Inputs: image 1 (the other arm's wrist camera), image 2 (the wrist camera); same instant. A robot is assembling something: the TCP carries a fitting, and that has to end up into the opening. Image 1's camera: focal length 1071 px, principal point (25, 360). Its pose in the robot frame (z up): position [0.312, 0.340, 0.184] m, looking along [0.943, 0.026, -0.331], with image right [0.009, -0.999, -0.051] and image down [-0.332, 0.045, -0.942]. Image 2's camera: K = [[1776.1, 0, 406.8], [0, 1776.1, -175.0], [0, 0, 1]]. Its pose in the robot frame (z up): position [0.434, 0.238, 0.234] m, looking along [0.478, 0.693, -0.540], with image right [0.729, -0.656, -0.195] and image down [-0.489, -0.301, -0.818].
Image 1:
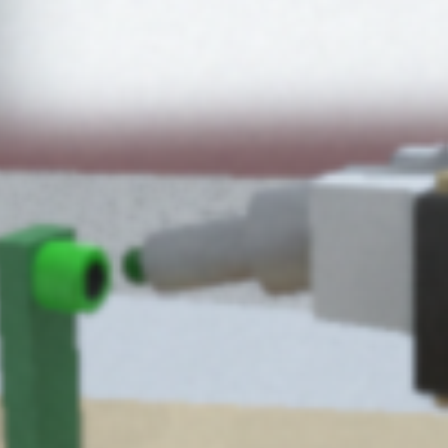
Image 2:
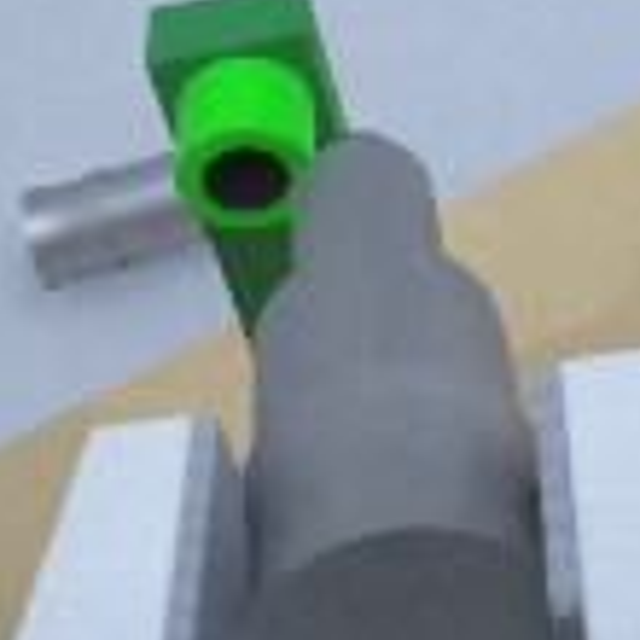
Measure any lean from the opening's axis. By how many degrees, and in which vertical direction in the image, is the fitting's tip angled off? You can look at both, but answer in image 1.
15° down

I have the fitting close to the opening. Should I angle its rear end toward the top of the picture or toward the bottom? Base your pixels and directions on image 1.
Bottom

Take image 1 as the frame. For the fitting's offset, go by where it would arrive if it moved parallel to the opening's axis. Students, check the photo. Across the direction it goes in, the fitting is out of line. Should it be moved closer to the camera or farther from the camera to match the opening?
Closer

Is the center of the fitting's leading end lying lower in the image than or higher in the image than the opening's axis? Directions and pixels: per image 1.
Higher

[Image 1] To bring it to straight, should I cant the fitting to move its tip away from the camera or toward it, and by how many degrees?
Tip toward the camera, 2°
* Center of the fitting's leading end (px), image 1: (130, 267)
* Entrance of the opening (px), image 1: (94, 280)
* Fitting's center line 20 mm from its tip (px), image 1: (240, 248)
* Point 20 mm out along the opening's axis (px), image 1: (206, 297)
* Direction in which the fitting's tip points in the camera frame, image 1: [-0.78, 0.09, 0.62]
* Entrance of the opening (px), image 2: (245, 180)
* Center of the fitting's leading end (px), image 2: (359, 163)
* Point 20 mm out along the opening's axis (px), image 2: (246, 386)
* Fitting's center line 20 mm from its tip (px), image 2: (375, 309)
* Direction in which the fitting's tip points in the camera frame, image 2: [-0.08, -0.30, 0.95]
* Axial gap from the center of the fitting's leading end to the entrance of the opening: 1 mm
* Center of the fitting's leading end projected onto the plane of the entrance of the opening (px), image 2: (359, 155)
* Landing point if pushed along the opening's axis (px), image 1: (125, 266)

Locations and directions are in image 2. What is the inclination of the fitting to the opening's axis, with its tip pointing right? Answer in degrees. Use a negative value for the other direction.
0
